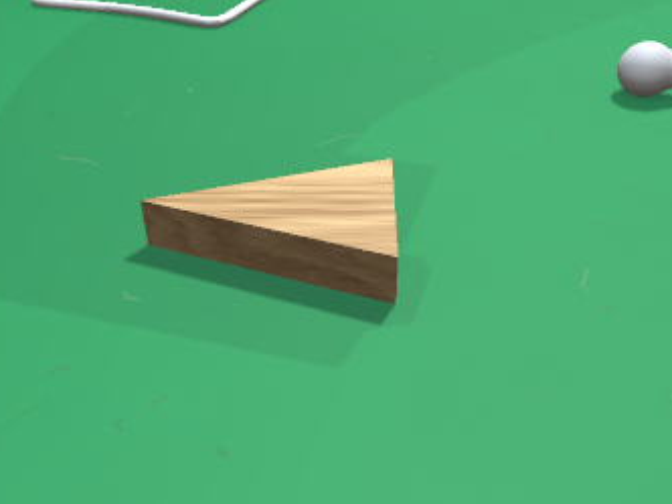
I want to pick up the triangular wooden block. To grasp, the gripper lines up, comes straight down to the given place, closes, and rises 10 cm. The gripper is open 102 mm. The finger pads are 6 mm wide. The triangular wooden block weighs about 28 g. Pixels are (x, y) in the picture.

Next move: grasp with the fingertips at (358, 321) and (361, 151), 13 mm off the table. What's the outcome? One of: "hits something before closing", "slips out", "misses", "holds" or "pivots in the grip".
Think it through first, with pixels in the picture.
Way in: clear.
The fingers overlap it by 4 mm from their tips.
Width at the pads: 56 mm
Once gripped, the pads press on it about 20° from head-on.
Weight: about 28 g
Center of mass: (309, 224), 17 mm horizontally from the middle of where it's gripped
The pads can hold that.
Answer: holds
